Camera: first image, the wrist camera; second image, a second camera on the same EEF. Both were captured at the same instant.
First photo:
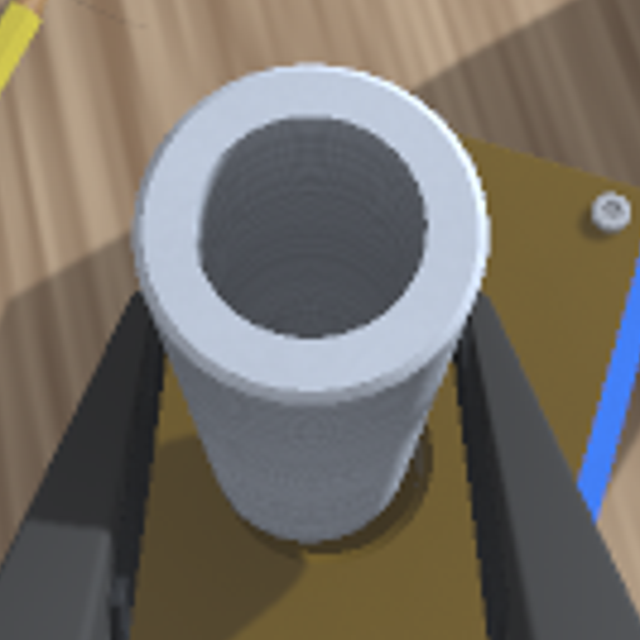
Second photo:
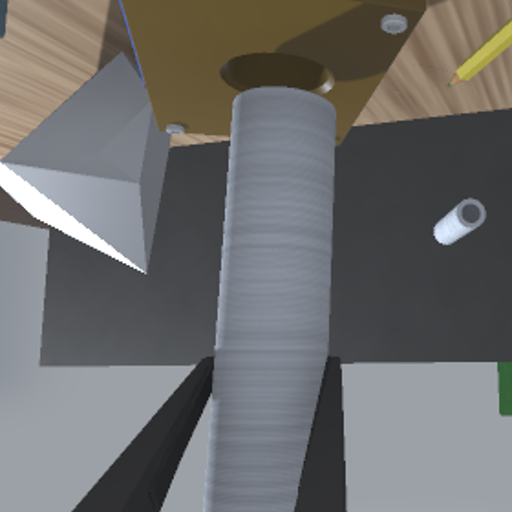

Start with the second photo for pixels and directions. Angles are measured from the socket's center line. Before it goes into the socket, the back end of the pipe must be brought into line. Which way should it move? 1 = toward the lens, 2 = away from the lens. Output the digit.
2

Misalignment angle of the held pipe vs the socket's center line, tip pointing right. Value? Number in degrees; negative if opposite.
2.1

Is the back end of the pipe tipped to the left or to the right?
left

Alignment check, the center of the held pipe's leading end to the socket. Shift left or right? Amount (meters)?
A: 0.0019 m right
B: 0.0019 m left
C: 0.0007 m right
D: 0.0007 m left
B

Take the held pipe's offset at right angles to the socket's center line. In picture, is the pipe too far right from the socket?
Yes
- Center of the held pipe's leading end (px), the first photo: (309,439)
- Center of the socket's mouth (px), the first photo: (325,453)
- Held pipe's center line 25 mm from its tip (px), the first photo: (309,404)
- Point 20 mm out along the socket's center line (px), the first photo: (322,419)
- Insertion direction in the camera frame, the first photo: [0.02, 0.42, 0.91]
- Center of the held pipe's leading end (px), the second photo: (285,109)
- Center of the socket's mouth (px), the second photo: (278,78)
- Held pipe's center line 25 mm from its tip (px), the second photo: (280,202)
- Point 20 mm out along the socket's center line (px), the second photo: (277,152)
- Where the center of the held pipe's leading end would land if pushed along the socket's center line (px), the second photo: (285,78)
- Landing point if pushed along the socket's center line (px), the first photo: (310,453)

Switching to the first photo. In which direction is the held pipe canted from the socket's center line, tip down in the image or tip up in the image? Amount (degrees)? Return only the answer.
3.4° up

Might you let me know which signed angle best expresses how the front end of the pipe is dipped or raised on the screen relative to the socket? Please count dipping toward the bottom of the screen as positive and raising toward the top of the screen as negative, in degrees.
-3.4°
